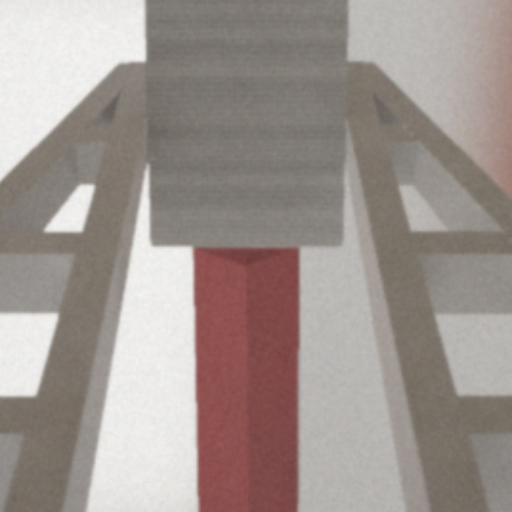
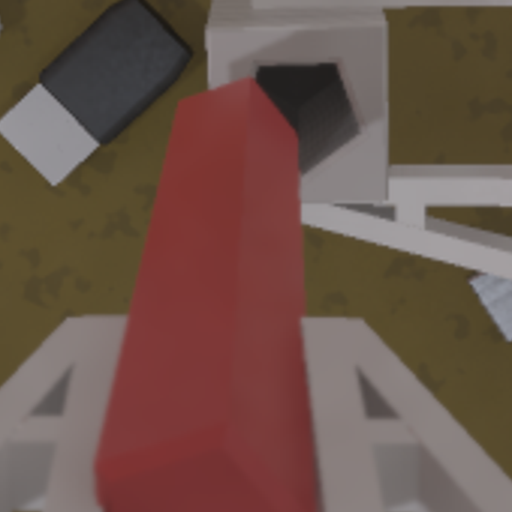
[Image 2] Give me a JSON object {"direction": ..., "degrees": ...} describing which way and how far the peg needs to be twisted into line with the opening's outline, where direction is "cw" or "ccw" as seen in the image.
{"direction": "cw", "degrees": 18}

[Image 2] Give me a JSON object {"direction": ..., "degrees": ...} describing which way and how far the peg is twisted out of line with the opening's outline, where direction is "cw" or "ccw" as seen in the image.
{"direction": "ccw", "degrees": 18}

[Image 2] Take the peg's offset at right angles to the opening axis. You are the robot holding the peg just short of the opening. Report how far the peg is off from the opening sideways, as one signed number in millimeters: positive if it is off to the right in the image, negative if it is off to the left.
-7 mm

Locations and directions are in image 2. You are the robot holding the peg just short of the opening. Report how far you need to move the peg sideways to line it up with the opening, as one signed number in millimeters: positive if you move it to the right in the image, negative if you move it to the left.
+7 mm

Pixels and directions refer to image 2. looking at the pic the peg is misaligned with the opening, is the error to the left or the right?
to the left
